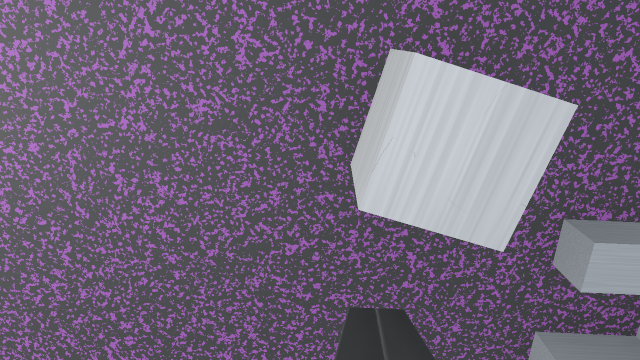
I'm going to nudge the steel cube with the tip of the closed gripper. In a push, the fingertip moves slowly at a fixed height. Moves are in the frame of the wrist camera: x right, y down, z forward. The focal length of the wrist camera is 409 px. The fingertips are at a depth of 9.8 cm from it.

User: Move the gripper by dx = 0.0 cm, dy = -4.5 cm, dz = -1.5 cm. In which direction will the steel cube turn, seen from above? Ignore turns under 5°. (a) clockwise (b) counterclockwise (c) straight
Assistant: a
